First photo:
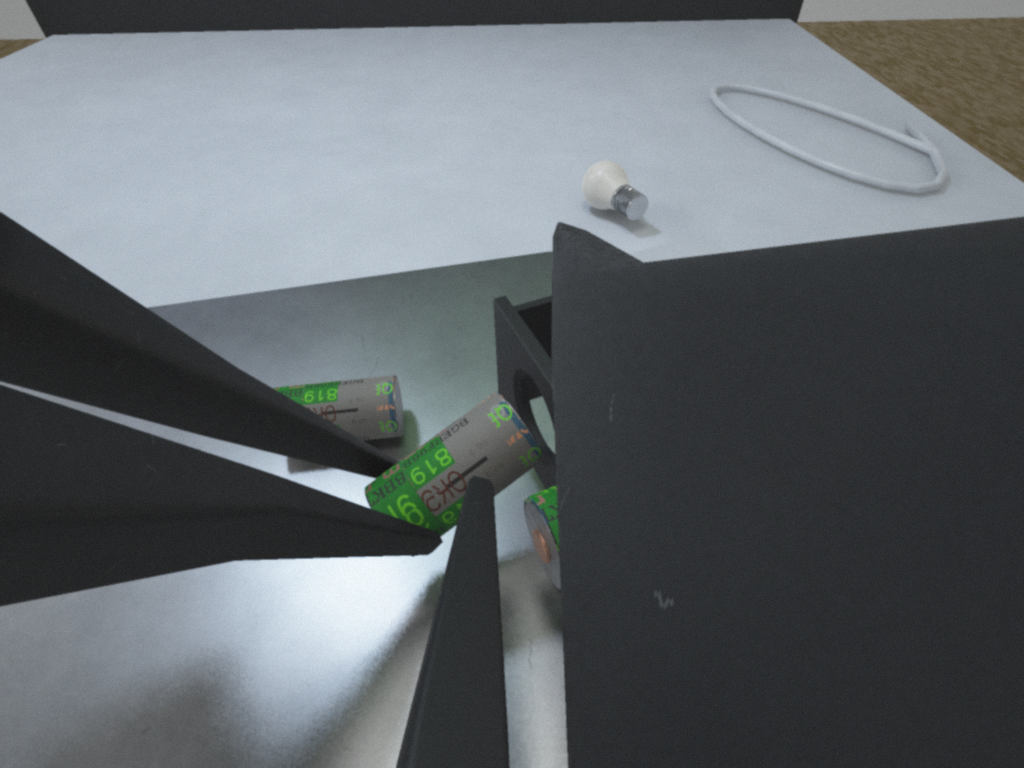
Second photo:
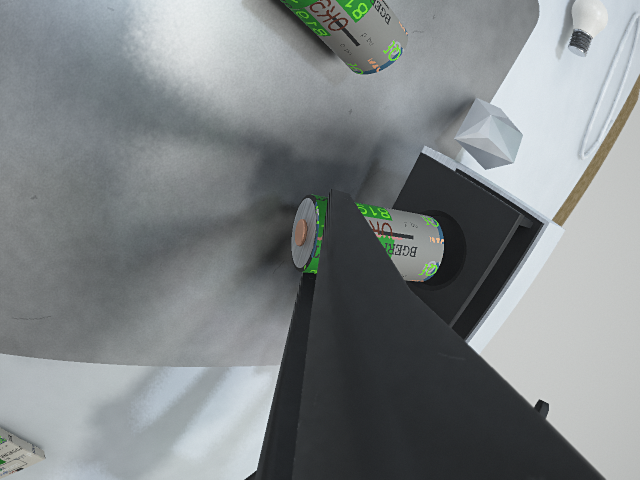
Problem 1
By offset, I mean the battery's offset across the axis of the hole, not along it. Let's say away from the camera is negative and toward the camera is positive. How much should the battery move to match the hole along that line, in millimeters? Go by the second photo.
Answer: +0.8 mm
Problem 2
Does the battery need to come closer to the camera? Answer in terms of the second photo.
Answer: Yes.
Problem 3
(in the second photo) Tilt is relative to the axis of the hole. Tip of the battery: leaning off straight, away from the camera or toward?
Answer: Toward
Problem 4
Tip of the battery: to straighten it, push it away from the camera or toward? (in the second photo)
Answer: Away
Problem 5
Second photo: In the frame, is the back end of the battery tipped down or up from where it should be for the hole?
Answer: up
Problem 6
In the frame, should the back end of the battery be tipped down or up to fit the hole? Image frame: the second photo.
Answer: down
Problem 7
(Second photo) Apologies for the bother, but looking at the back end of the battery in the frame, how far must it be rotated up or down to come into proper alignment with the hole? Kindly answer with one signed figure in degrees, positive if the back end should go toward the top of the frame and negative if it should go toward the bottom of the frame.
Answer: -3°
